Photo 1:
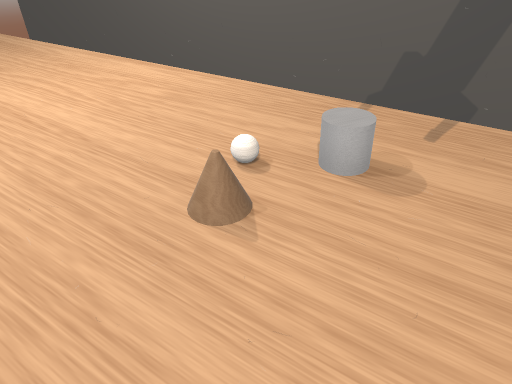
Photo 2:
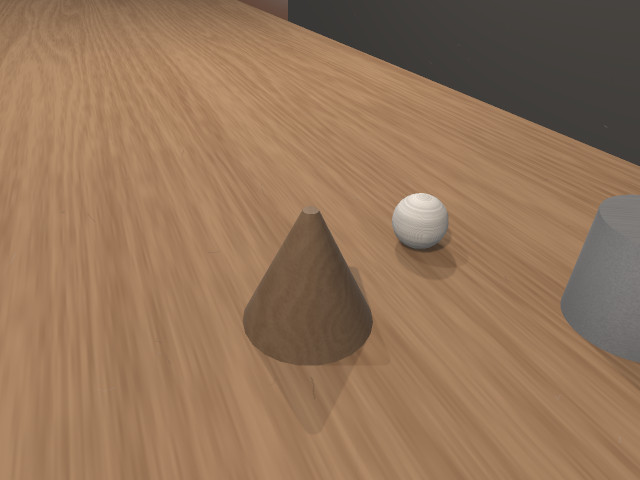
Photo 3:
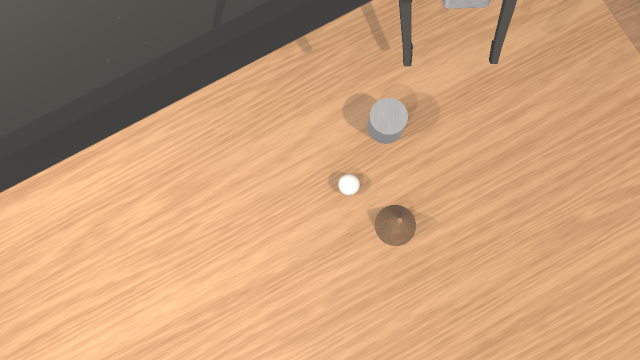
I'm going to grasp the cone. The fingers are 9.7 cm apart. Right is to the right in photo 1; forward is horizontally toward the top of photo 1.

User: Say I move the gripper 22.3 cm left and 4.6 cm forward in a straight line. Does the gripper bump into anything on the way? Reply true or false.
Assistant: false
